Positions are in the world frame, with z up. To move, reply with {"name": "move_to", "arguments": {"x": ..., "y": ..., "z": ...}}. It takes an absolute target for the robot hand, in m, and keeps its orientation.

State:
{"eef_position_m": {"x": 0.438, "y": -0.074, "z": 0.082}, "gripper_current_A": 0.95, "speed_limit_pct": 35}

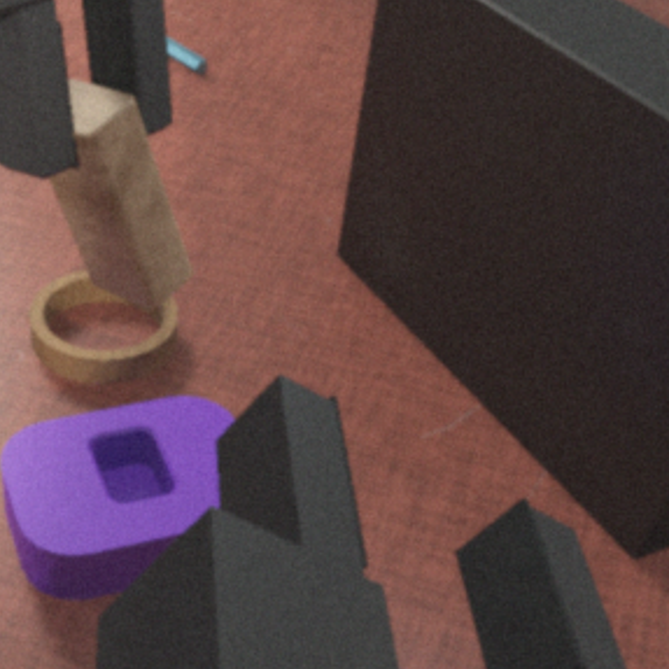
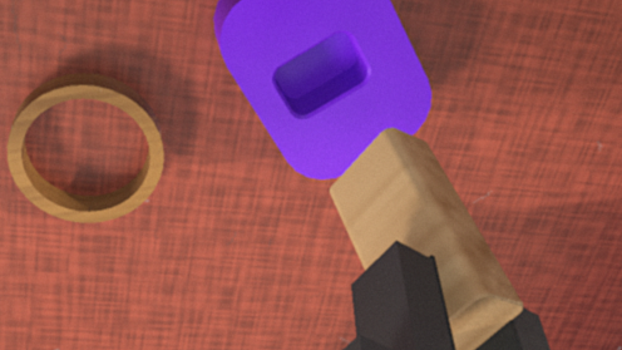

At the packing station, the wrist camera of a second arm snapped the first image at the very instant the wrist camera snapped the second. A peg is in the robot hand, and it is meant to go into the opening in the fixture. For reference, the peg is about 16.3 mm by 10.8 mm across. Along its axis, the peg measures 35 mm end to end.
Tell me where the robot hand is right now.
{"x": 0.438, "y": -0.074, "z": 0.082}
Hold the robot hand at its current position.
{"name": "move_to", "arguments": {"x": 0.438, "y": -0.074, "z": 0.082}}
